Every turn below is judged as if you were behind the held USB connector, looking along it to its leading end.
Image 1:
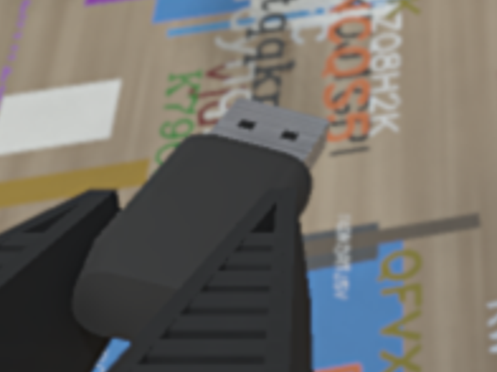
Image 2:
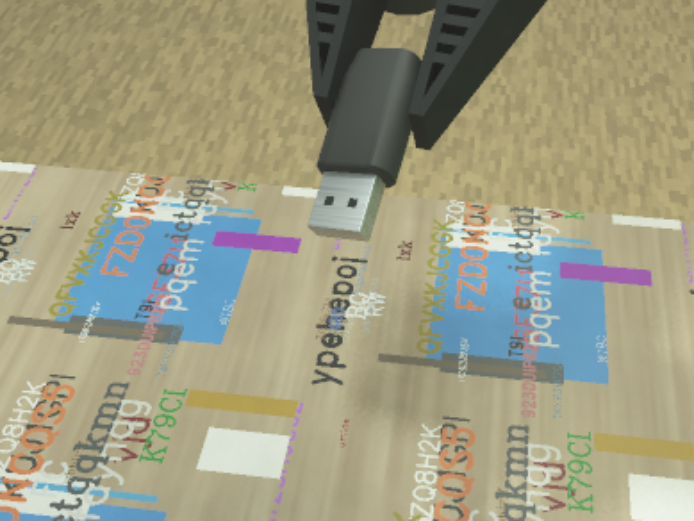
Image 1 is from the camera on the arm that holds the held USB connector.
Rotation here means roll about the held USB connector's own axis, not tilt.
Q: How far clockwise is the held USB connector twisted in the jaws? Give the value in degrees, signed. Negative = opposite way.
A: +17
